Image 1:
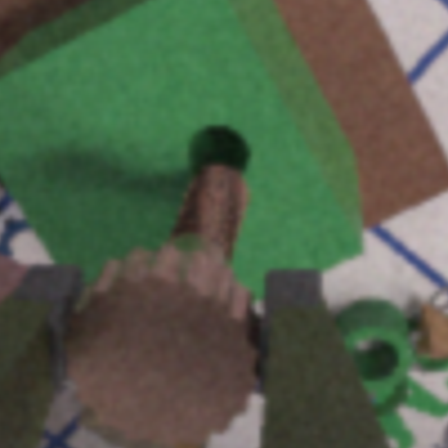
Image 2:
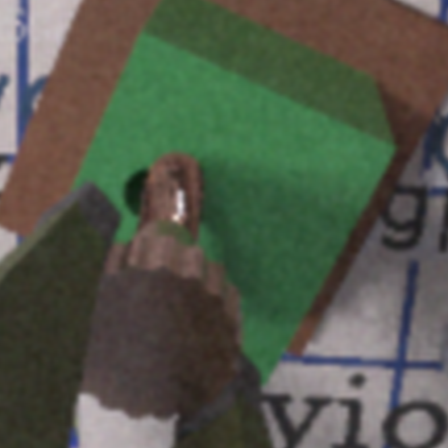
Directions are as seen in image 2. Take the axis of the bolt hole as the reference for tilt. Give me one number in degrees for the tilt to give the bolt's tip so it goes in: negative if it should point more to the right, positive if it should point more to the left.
-2°
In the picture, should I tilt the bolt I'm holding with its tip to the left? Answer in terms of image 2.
No
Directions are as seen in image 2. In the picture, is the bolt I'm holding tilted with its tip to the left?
Yes
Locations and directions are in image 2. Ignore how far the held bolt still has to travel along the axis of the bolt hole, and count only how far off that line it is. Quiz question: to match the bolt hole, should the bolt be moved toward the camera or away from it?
Away from it
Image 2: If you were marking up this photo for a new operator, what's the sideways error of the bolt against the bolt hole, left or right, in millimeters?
Right, 4.1 mm
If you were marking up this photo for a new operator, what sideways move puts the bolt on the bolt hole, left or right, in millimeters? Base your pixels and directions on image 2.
Left, 4.1 mm
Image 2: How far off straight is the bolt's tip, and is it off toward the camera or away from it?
2°, toward the camera
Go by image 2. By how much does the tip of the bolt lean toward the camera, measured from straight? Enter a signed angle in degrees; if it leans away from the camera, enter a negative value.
2°
